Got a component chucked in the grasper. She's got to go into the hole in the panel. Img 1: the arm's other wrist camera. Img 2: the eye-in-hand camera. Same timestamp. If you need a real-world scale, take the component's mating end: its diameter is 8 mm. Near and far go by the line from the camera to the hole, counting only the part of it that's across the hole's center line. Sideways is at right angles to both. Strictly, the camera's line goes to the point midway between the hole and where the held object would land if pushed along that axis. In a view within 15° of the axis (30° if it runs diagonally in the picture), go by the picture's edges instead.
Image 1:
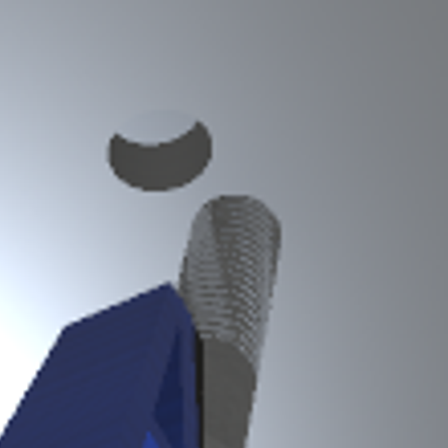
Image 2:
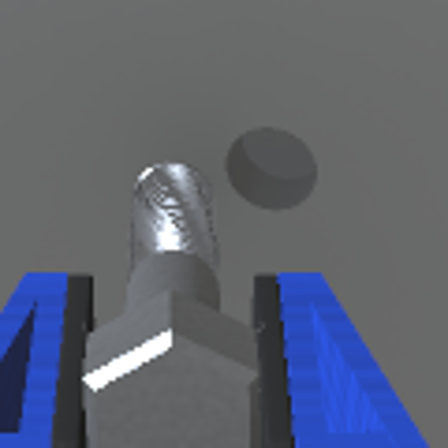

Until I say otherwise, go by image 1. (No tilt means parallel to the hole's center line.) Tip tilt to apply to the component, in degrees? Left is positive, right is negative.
+12°
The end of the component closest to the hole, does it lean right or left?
It leans right.
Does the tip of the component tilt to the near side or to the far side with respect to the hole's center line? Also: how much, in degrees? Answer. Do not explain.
far side, 12°
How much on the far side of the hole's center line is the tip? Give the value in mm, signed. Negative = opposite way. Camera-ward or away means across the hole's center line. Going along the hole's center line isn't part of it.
7.6
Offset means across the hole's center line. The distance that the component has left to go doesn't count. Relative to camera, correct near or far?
Near
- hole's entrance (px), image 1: (160, 151)
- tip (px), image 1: (237, 231)
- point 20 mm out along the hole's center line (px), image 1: (184, 315)
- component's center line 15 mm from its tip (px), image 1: (216, 330)
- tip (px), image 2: (173, 198)
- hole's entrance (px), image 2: (271, 169)
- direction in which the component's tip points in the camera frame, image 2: [0.00, -0.40, 0.92]
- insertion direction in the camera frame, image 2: [0.26, -0.50, 0.83]
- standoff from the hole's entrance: 3.2 mm
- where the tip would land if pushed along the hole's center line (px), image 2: (181, 183)
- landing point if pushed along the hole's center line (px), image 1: (232, 207)
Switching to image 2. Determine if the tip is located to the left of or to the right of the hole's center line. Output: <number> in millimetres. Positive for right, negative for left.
-7.2
